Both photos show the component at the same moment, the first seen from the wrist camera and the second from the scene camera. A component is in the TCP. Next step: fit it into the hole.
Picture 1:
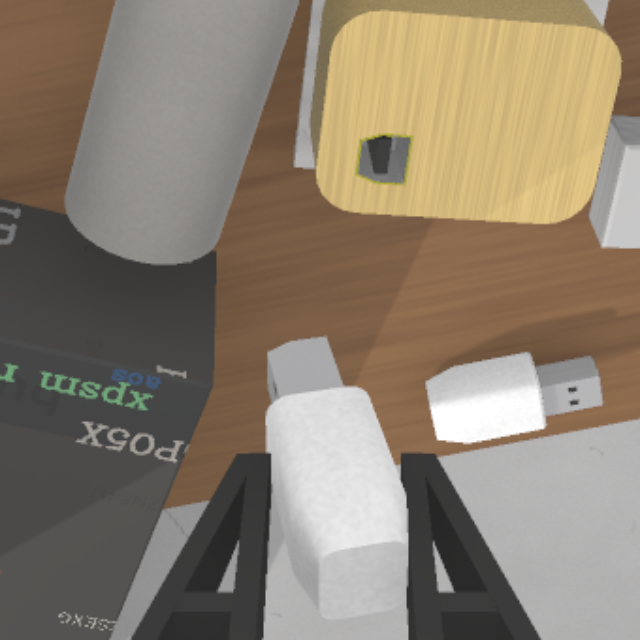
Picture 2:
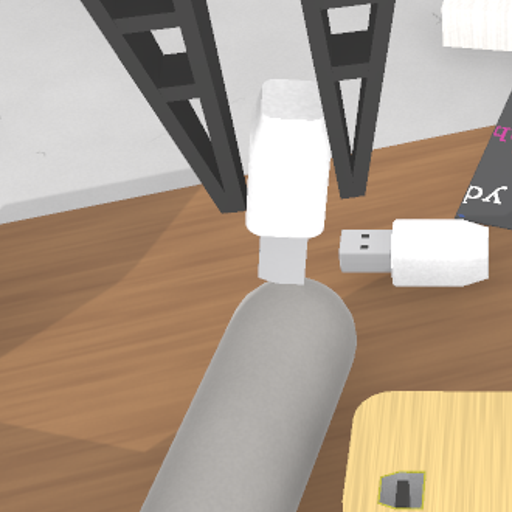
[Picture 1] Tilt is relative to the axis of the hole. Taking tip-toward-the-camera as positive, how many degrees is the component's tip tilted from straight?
4 degrees

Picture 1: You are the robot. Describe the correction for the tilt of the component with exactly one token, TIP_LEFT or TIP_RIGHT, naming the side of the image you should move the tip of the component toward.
TIP_RIGHT

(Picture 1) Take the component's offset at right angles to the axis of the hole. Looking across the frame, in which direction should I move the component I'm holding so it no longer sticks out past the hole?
To the right.

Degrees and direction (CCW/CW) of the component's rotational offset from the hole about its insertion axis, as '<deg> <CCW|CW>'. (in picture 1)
6 CCW

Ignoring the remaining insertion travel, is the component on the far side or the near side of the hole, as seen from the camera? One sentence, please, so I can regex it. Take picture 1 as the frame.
It is on the near side.
